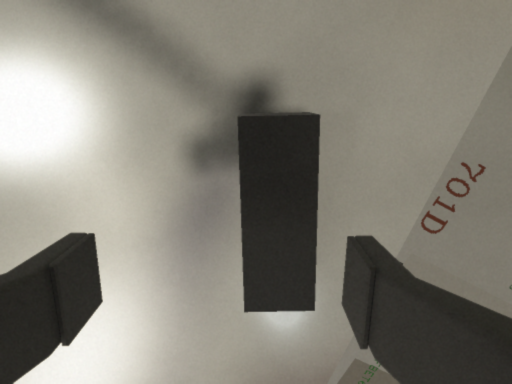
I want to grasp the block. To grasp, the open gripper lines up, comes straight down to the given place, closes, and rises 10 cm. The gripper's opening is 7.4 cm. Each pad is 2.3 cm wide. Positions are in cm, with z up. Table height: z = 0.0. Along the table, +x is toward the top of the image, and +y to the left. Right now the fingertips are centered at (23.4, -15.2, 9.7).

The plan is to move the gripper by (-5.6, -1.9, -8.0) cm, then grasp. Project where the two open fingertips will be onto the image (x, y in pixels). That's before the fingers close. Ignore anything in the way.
(207, 290) and (336, 291)

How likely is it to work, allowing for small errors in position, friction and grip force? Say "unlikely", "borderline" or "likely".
likely
